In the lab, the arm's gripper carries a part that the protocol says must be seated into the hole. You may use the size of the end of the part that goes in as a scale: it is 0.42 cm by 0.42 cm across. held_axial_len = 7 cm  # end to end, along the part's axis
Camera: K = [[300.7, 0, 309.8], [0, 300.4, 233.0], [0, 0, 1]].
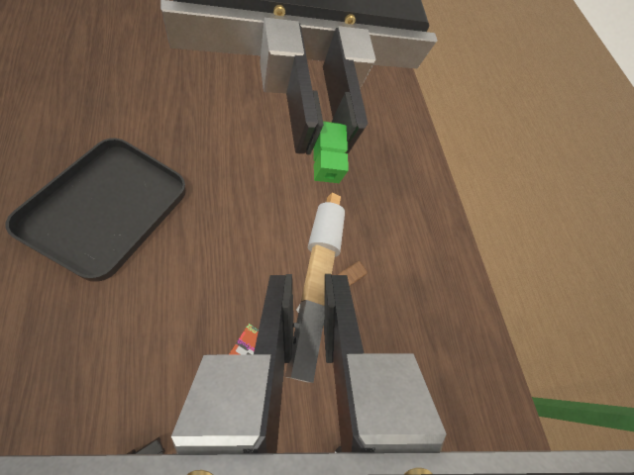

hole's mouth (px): (330, 175)
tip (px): (334, 196)
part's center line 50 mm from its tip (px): (311, 314)
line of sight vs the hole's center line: 62°
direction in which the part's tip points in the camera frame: [0.19, -0.86, 0.48]
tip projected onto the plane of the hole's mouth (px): (333, 176)

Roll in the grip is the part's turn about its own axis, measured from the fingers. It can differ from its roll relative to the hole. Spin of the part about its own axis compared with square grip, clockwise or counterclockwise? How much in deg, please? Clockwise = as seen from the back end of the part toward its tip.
Can't tell exactly from this view: probably between 50° clockwise and 3° clockwise. A closer look or another angle would help.

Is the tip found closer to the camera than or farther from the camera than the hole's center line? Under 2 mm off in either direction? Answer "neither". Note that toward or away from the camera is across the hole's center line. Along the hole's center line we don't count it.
neither

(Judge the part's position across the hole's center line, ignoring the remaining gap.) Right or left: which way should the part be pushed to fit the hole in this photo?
It should be pushed to the left.

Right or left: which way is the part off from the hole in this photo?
It's off to the right.

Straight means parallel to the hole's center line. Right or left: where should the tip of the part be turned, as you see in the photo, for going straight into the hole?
left

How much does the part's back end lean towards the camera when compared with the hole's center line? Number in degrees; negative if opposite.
13

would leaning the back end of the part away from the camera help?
yes

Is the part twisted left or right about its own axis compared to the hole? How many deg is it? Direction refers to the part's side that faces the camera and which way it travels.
Can't tell exactly from this view: probably between 30° left and 17° right. A closer look or another angle would help.
